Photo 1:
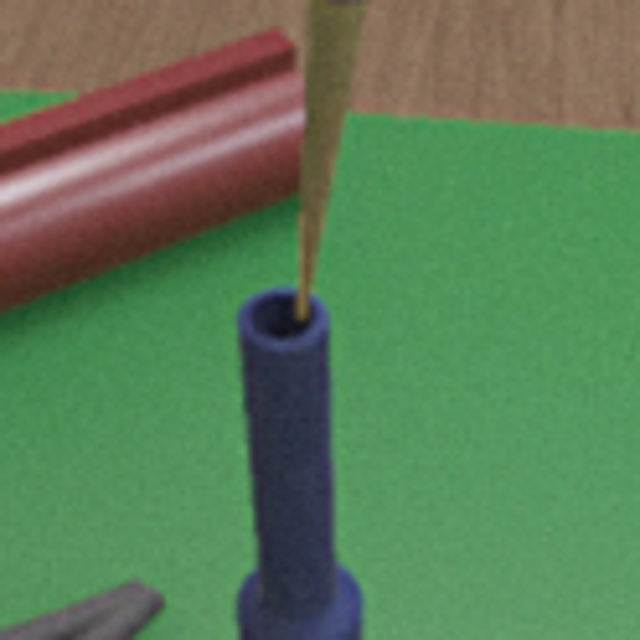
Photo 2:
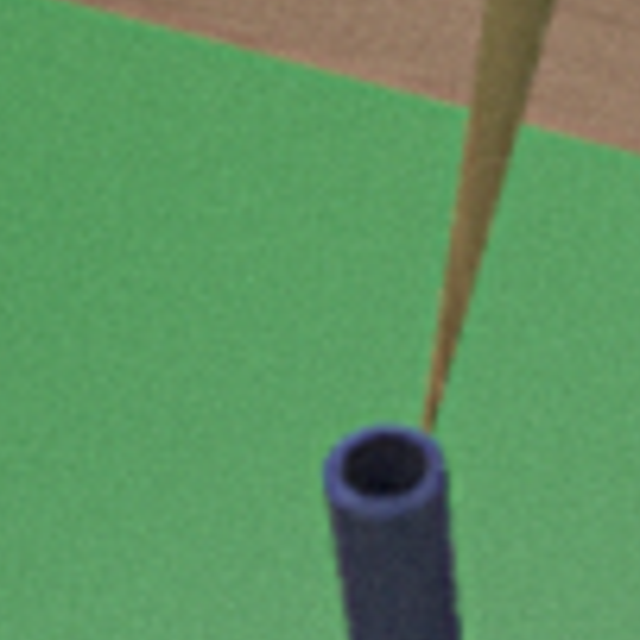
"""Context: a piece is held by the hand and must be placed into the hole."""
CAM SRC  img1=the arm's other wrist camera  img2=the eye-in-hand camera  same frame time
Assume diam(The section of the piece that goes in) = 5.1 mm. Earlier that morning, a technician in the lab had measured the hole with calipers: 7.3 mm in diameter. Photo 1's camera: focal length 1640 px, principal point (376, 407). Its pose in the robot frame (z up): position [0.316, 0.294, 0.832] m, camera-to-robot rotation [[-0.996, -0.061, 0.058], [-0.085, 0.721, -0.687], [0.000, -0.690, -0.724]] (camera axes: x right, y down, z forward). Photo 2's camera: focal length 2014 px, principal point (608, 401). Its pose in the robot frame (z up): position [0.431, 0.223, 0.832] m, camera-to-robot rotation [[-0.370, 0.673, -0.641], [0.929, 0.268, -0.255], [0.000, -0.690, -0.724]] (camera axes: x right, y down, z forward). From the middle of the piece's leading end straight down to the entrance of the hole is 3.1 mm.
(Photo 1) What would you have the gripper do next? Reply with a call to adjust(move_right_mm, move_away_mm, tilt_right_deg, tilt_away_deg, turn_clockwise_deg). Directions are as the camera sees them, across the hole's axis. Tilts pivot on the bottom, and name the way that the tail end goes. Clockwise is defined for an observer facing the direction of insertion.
adjust(-2.0, 3.2, -5, 11, 0)
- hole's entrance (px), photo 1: (282, 316)
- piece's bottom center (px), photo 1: (302, 314)
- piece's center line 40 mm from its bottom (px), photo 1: (333, 36)
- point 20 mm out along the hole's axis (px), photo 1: (274, 167)
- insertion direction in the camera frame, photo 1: [0.00, 0.69, 0.72]
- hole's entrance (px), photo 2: (384, 466)
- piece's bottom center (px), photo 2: (427, 428)
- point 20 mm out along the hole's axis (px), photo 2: (362, 285)
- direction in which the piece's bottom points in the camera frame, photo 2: [-0.21, 0.71, 0.68]
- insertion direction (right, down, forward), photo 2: [0.00, 0.69, 0.72]
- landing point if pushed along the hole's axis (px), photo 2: (430, 454)
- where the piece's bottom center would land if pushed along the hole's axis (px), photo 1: (303, 335)
